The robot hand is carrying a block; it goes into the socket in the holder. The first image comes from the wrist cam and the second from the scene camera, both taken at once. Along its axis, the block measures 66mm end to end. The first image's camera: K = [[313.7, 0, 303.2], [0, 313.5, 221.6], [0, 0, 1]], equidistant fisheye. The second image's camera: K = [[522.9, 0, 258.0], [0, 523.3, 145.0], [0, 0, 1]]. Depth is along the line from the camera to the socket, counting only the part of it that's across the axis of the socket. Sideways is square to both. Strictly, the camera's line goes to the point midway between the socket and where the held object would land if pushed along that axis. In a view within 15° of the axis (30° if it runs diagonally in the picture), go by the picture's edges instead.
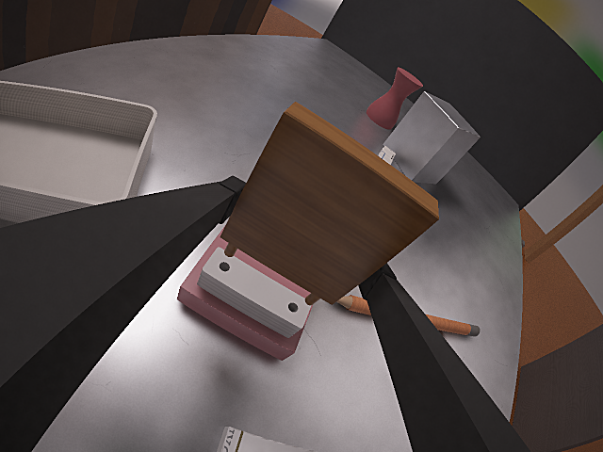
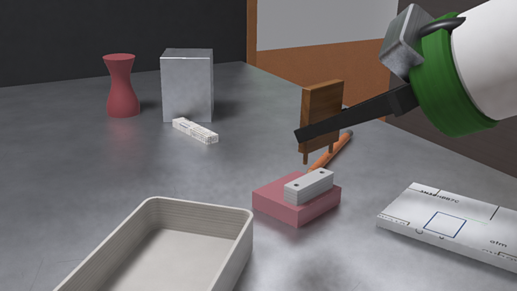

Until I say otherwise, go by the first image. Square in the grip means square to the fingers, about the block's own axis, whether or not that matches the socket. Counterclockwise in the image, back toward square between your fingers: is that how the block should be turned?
Yes
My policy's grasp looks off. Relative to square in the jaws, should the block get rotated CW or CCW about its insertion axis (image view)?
CCW
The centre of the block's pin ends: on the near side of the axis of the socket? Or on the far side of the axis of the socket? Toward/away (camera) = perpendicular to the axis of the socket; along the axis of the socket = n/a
near side
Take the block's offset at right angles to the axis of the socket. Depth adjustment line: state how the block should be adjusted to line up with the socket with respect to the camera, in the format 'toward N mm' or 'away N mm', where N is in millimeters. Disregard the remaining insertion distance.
away 7.5 mm
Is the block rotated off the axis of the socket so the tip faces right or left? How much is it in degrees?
2° left
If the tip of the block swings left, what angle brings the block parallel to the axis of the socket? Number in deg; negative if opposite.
-2
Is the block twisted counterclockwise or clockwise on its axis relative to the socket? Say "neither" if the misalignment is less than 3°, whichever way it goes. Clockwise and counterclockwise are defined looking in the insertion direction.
neither
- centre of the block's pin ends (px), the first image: (269, 278)
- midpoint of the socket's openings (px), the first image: (258, 287)
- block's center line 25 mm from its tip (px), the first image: (297, 244)
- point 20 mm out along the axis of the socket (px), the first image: (274, 266)
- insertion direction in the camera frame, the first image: [-0.43, 0.59, 0.68]
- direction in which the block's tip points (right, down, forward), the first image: [-0.46, 0.58, 0.68]
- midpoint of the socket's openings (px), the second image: (309, 178)
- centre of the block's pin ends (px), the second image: (318, 158)
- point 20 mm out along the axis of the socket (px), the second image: (310, 157)
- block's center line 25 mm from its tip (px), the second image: (320, 131)
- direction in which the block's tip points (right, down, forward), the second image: [-0.03, 0.94, 0.35]
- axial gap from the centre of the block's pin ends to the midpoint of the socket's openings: 21.7 mm
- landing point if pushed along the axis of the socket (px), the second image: (316, 181)
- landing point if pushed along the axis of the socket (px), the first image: (252, 300)
